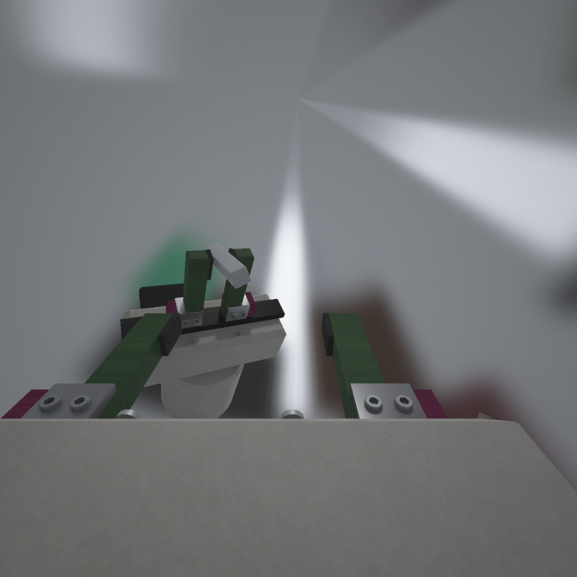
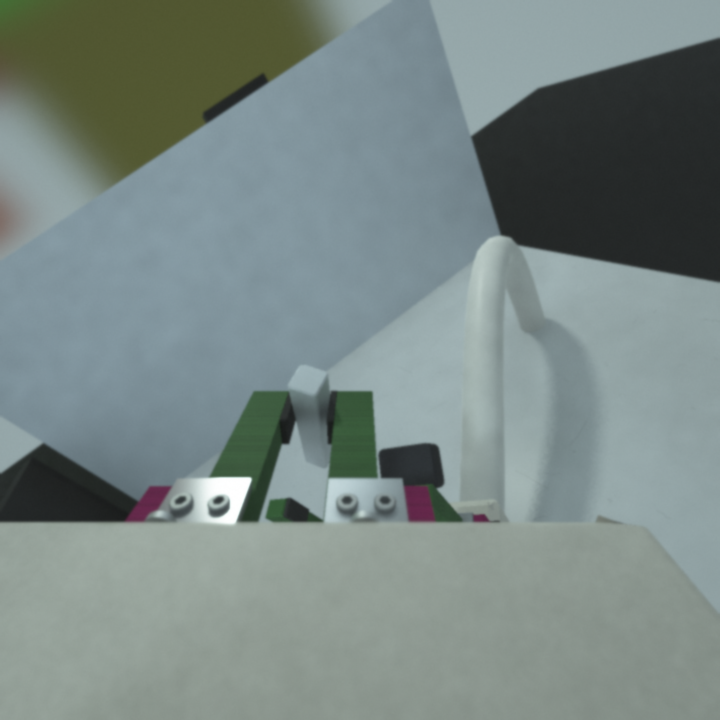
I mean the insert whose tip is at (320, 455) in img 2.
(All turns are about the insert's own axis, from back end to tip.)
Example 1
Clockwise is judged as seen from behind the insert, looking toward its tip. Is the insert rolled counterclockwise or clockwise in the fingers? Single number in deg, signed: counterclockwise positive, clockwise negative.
-21
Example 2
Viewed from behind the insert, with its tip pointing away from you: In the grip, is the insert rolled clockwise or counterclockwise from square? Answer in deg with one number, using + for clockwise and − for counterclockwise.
21
